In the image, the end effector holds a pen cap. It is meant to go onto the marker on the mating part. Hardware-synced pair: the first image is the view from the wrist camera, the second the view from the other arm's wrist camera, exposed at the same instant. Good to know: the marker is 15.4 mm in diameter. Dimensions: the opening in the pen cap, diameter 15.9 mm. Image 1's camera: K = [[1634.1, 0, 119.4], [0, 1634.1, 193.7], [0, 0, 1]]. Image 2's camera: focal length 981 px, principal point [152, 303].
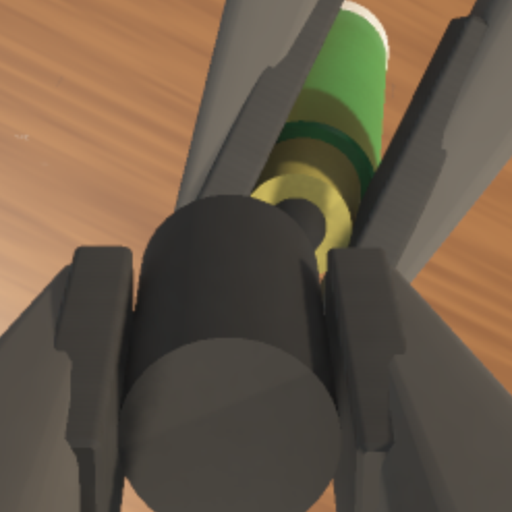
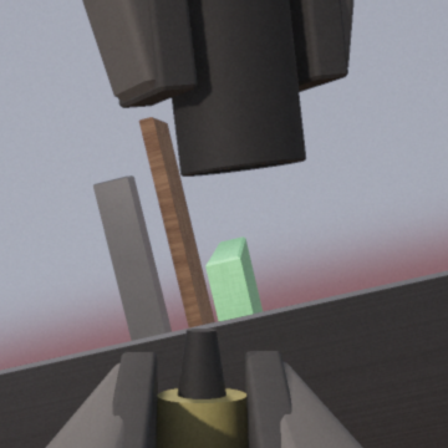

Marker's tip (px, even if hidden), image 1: [290, 251]
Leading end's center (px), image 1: [229, 277]
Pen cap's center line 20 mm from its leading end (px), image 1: [228, 356]
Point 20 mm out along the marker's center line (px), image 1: [277, 309]
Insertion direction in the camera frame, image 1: [0.17, -0.28, 0.95]
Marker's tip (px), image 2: [201, 329]
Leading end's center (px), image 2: [243, 168]
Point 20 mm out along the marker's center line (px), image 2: [200, 199]
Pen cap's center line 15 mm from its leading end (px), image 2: [231, 67]
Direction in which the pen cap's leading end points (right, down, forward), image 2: [0.12, 0.99, 0.08]
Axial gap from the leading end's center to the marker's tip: 24.5 mm
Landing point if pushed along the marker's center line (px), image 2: [244, 331]
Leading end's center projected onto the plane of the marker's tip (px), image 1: [250, 210]

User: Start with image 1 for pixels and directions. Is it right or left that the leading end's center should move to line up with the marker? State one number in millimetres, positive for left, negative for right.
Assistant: -5.9

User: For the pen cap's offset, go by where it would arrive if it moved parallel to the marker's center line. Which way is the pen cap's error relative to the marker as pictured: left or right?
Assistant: Left

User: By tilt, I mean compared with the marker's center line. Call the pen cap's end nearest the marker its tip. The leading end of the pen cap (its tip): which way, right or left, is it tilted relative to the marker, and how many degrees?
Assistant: Left, 6°

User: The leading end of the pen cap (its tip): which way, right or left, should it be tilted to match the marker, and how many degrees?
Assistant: Right, 6°

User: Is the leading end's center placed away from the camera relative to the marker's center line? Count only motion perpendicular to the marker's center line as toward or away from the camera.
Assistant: No

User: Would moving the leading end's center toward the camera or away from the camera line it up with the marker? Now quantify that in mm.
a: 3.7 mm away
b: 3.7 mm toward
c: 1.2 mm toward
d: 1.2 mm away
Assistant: a

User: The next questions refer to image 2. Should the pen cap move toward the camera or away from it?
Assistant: away

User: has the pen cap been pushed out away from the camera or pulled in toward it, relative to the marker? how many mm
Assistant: pulled in toward the camera, 2.3 mm

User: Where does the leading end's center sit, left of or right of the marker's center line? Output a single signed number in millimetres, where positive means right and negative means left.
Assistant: +6.5

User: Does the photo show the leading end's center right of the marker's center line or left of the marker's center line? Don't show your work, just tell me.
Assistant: Right
